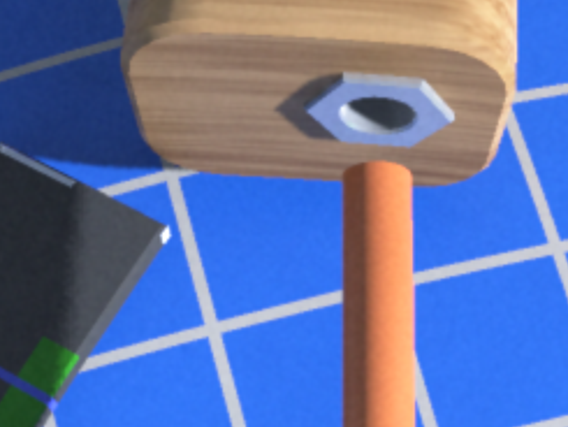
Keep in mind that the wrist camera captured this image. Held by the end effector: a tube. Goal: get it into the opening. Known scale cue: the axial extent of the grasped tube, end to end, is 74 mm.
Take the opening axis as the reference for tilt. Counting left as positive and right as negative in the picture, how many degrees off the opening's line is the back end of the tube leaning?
-4°
